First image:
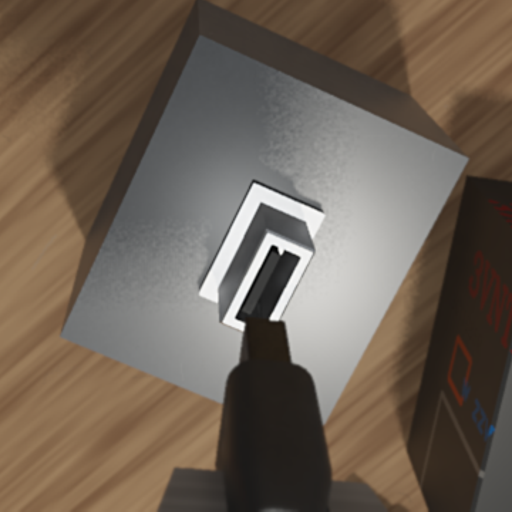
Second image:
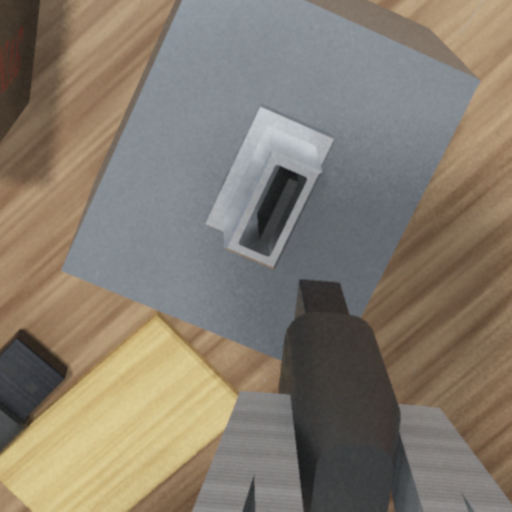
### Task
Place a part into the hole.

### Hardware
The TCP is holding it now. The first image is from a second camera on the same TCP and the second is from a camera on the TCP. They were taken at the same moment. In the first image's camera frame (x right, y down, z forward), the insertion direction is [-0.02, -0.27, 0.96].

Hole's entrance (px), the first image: [267, 288]
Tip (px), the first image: [258, 367]
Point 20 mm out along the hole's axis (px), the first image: [278, 350]
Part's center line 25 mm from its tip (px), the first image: [271, 500]
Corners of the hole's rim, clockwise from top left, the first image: [271, 242], [302, 256], [263, 332], [232, 318]
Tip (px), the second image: [313, 332]
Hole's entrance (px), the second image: [272, 211]
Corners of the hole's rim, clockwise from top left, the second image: [275, 163], [308, 177], [269, 257], [237, 244]
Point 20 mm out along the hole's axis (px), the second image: [279, 267]
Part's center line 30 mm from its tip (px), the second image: [344, 479]
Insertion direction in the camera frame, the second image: [-0.04, -0.22, 0.97]
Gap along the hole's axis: 30.9 mm
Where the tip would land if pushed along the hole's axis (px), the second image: [296, 233]
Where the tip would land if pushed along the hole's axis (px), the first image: [244, 266]
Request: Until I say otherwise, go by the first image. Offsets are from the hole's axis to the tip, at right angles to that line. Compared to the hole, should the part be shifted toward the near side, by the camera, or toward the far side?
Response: Toward the far side, 3.6 mm.
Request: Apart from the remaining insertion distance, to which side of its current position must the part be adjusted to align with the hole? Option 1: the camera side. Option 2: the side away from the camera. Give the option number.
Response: 2
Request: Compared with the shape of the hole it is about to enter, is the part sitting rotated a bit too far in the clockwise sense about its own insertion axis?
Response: No
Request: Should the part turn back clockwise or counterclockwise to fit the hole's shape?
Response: clockwise
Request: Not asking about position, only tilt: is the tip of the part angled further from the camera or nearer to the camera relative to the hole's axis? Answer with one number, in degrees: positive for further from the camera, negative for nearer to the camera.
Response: -2
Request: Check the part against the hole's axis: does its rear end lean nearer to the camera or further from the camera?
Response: Further
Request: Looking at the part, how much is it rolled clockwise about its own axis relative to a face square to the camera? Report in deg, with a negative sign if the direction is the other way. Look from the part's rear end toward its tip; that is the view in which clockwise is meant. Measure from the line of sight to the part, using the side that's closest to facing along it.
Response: 13
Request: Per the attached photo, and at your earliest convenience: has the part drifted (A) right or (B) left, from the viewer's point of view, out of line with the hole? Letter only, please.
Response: B
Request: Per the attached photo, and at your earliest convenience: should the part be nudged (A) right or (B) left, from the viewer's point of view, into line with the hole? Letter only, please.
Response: A
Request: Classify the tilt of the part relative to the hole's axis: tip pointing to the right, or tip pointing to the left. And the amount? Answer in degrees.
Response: Right, 1 degree
